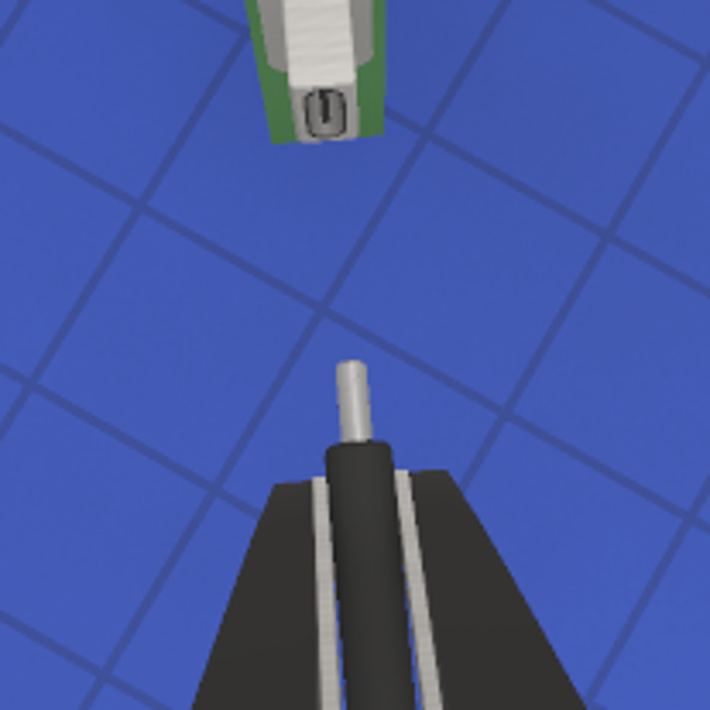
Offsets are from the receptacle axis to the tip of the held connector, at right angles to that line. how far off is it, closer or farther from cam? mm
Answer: closer, 3.6 mm
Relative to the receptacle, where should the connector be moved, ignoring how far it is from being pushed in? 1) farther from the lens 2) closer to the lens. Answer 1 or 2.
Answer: 1
